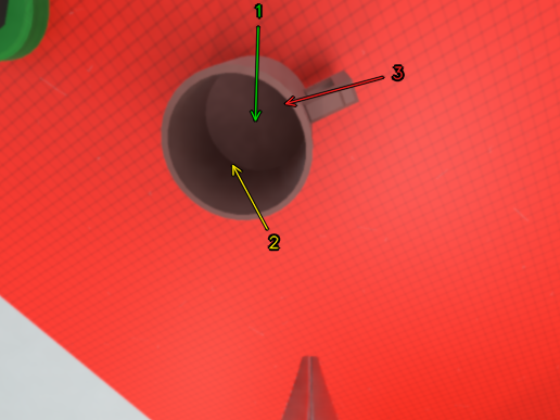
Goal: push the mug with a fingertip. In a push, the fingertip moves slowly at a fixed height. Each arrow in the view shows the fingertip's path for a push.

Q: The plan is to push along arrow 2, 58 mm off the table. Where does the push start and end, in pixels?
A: From (267, 229) to (233, 165)

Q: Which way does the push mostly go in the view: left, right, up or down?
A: up

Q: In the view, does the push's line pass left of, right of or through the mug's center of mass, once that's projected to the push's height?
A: Left of it

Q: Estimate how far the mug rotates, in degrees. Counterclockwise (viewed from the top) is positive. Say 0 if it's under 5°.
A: -16
